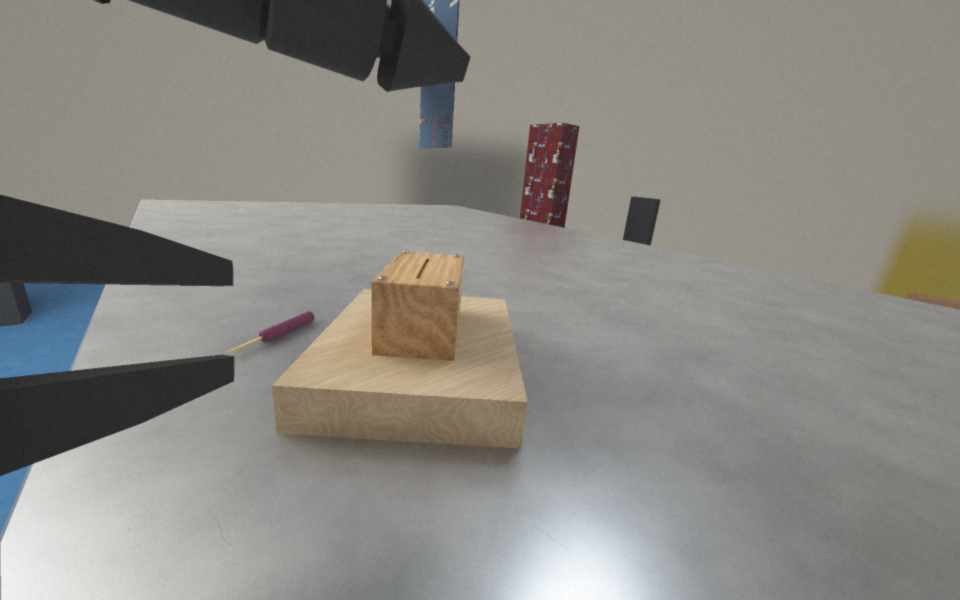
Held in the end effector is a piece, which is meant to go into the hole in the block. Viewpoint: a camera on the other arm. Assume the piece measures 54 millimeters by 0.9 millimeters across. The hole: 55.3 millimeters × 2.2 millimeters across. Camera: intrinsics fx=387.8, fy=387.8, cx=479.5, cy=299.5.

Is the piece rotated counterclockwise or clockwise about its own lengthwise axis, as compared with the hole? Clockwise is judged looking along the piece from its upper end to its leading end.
counterclockwise
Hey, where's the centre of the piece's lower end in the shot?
x=433, y=148
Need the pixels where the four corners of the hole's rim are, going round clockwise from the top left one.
x=426, y=258, x=429, y=259, x=419, y=278, x=415, y=278
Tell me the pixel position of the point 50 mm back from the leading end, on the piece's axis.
x=437, y=54
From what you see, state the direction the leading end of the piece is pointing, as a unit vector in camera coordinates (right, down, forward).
[-0.08, 0.95, 0.31]
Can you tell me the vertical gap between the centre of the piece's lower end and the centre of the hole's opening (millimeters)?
75.1 mm
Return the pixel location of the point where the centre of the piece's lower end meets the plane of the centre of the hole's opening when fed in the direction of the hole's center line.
x=428, y=268
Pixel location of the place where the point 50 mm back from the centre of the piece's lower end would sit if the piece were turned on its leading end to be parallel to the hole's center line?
x=437, y=54
